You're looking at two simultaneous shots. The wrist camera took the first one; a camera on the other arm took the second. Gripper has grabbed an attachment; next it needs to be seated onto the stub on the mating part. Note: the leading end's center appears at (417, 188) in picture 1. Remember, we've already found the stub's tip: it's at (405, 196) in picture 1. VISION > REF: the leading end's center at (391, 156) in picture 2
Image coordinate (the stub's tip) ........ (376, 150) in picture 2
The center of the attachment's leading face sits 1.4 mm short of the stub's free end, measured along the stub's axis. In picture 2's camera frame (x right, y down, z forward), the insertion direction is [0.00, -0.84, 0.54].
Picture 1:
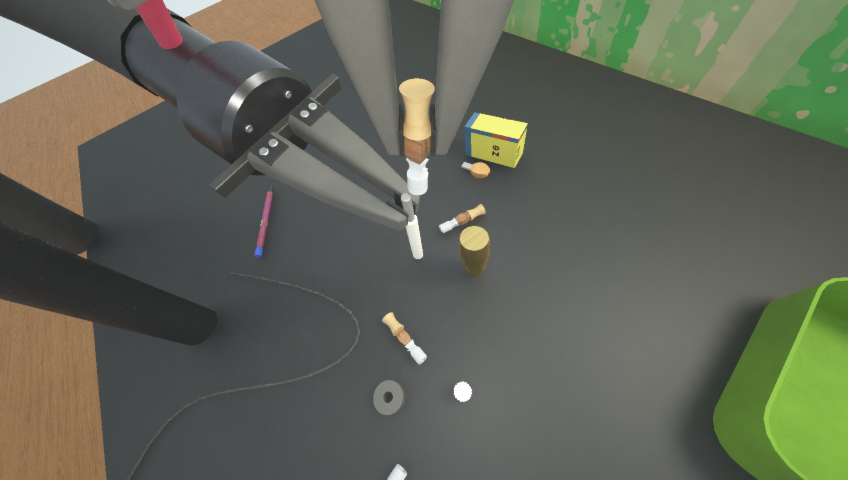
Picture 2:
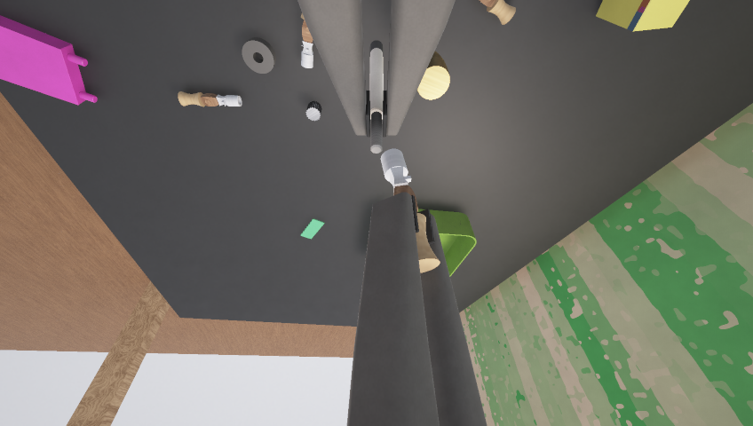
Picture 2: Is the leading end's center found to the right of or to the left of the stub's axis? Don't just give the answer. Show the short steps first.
Leading end at (391, 156), stub at (376, 150)
Gap along the axis ≈ 1.4 mm
Pushed straight on, it lands at (391, 154)
Its miss has a component of 14.9 px to the right
Scale that way ≈ 2.02 px/mm
Offset = 14.9 / 2.02 = 7.4 mm
Answer: right

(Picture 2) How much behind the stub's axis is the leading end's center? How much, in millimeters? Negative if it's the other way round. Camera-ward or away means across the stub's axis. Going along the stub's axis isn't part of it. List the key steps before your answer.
Picture 2: leading end at (391, 156), stub at (376, 150)
Picture 1: leading end at (417, 188), stub at (405, 196)
Let g be the gap along the axis, d the offset away from picture 2's camera, and s the offset to the right in picture 2
s ≈ 7.4 mm
In picture 2 it looks 3.3 mm out along the axis: 0.69 g + 0.72 d - 0.03 s = 3.3
In picture 1 it looks 3.3 mm out along the axis: 0.55 g - 0.57 d + 0.61 s = 3.3
Solving: g = 1.4 mm, d = 3.5 mm
Answer: 3.5

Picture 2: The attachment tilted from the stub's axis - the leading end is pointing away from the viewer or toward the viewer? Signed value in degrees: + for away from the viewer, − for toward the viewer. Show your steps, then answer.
Leading end at (391, 156)
50 mm back along its center line: (415, 246)
If it were straight, that would be at (395, 249)
The difference has a component of 0.6 px toward the viewer
At about 1.08 px/mm, that's 0.6 / 1.08 = 0.6 mm
Its rear end leans asin(0.6 / 50) = 1° that way, so its leading end points away from the viewer
Answer: 1
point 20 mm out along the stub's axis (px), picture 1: (401, 175)
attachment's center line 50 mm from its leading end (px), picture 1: (417, 107)
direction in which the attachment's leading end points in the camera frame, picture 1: [-0.02, 0.53, 0.85]
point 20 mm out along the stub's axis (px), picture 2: (376, 181)
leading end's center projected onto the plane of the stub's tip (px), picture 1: (417, 189)

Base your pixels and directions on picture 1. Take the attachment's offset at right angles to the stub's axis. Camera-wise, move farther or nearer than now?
Nearer

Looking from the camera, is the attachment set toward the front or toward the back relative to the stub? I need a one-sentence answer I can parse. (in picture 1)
It is set toward the back.
